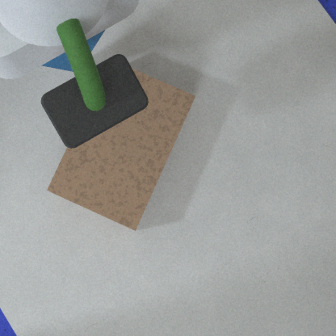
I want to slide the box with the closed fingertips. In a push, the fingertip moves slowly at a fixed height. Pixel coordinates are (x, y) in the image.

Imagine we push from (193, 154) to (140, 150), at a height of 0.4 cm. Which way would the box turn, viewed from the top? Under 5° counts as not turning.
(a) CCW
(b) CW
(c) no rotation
c
